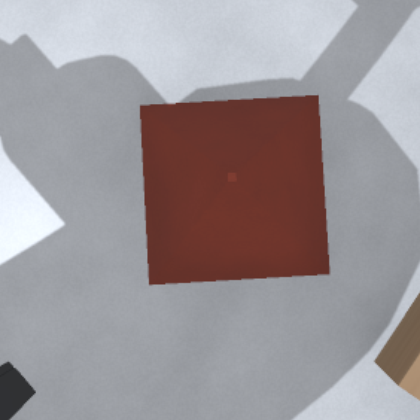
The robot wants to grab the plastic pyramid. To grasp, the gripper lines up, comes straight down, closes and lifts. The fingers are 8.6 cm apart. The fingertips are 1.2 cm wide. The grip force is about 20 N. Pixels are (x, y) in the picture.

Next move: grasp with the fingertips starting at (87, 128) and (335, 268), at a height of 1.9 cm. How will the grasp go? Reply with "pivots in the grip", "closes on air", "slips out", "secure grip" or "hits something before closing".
slips out
